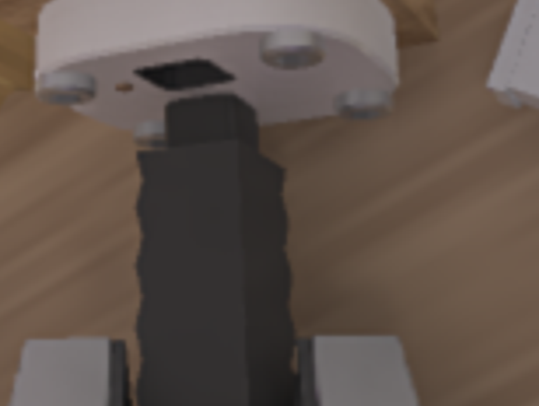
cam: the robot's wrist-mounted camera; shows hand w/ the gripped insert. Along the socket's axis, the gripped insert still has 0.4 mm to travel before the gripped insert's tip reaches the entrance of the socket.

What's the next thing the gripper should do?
Turn the gripped insert 3 degrees counterclockwise, as seen from its rear end. Shift the gripped insert 2.8 mm left and 9.8 mm to the near side. Then slide it straight in.

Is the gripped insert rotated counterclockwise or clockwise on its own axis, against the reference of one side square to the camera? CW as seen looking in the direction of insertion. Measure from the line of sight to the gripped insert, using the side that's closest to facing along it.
counterclockwise
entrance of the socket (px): [185, 75]
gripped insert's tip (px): [211, 105]
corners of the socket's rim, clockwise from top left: [127, 70], [204, 56], [241, 80], [167, 92]
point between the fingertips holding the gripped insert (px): [212, 375]
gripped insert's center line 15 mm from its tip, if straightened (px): [215, 244]
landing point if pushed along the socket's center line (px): [211, 102]
